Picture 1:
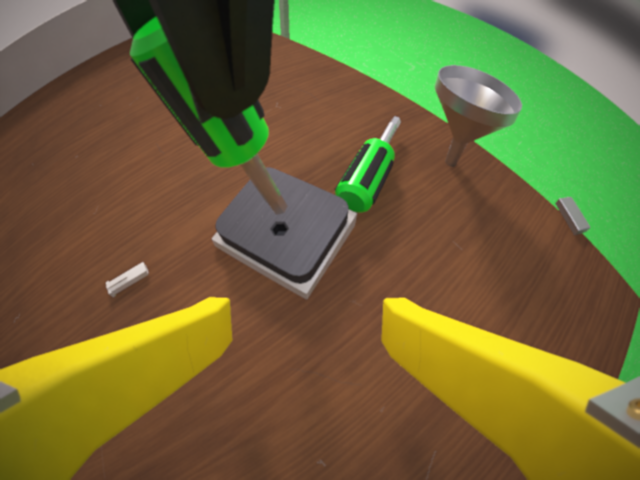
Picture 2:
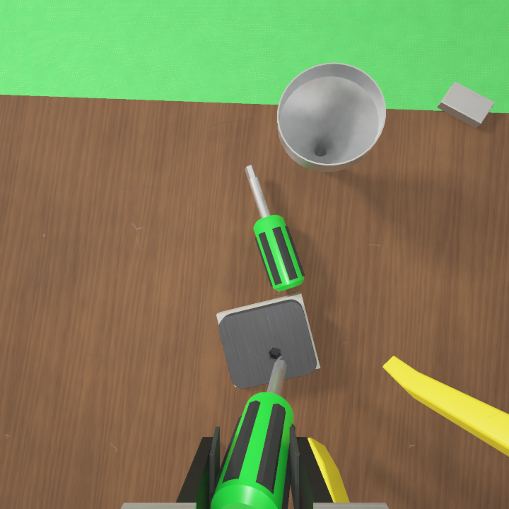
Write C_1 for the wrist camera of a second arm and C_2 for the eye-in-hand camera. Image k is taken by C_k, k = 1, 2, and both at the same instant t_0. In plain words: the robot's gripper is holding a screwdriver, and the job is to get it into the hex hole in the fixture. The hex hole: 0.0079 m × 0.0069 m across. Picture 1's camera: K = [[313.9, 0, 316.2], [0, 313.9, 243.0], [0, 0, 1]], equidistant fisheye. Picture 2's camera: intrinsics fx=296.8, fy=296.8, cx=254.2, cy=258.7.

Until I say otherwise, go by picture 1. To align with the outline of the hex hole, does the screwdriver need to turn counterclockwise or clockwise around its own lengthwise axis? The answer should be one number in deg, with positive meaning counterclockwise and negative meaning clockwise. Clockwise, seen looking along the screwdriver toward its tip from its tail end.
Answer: -6.0

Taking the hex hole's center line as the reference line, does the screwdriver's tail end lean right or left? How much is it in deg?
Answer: left, 11.6 degrees

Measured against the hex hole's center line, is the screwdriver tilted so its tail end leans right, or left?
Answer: left

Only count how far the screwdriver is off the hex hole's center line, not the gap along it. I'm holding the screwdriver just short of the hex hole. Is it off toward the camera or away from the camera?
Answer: It's off toward the camera.

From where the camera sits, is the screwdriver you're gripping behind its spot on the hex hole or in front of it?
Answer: In front
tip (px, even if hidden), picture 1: (280, 208)
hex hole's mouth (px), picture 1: (279, 228)
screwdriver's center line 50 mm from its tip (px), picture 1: (230, 130)
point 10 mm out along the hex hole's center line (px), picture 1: (276, 218)
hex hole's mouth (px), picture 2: (275, 354)
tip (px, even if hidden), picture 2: (280, 364)
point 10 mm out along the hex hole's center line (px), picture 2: (275, 359)
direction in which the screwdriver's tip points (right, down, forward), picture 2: [0.20, -0.18, 0.96]
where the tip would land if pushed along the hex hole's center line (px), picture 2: (280, 352)
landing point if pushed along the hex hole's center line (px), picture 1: (285, 231)

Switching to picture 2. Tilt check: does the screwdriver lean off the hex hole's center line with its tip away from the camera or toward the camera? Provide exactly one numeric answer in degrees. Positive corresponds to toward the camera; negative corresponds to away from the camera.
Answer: +9.5

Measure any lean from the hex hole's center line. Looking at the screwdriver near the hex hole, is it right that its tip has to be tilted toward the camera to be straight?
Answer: No
